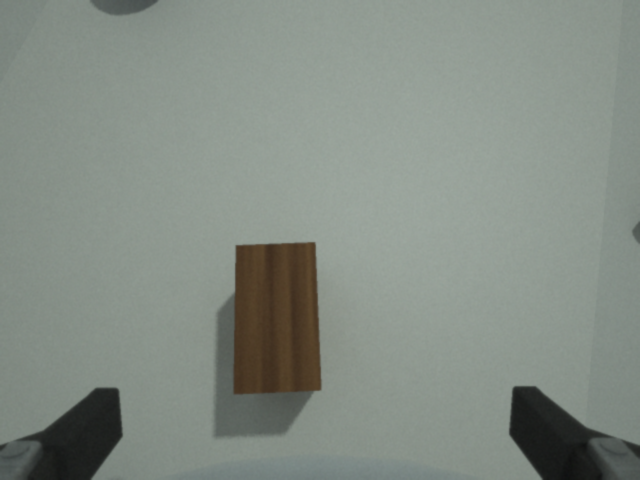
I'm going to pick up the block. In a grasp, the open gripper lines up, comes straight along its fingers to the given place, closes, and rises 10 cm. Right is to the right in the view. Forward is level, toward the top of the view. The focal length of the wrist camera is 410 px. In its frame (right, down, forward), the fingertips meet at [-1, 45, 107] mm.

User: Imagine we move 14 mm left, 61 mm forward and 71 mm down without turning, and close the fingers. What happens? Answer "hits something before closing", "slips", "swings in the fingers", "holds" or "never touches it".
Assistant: holds

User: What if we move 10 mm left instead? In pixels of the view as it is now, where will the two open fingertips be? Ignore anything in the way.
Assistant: [81, 411] and [470, 409]

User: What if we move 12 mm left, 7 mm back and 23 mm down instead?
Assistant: [113, 428] and [440, 427]

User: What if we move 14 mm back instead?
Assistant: [114, 472] and [516, 470]
